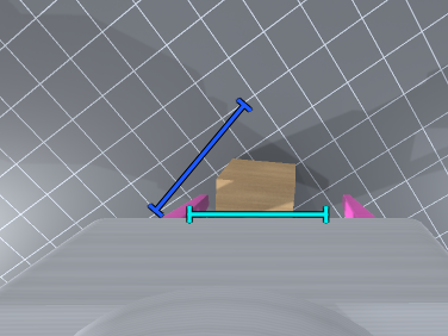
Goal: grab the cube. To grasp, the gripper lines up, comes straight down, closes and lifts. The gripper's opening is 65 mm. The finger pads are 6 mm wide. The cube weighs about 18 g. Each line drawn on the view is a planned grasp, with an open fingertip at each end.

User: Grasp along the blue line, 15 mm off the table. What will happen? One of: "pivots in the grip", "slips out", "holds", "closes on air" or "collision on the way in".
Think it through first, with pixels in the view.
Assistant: Open fingertips: (155, 210) and (244, 104)
Way in: clear.
Between the pads: nothing. They close 8 mm to the side of it.
Answer: closes on air
